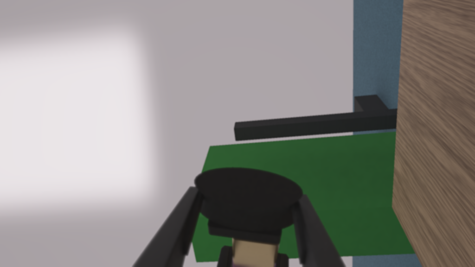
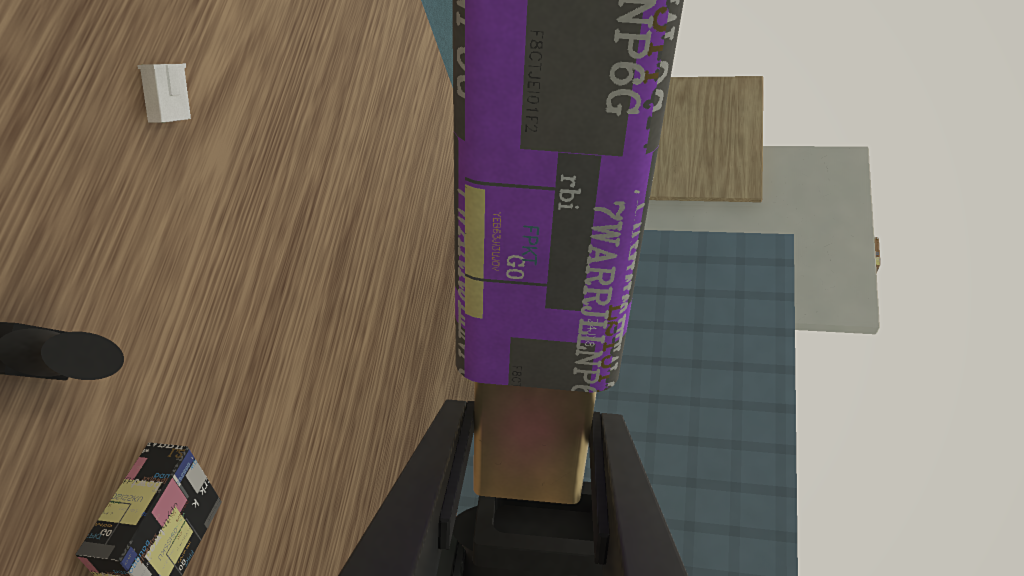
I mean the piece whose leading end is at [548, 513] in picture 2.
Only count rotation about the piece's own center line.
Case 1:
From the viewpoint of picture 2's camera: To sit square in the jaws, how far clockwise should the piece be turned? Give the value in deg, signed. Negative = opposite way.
4.1
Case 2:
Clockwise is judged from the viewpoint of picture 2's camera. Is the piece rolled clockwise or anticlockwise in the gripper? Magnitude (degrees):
anticlockwise, 4.1 degrees
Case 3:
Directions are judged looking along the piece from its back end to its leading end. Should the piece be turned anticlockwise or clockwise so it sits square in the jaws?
anticlockwise
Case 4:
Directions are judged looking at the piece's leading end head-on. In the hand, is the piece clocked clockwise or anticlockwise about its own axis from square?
anticlockwise
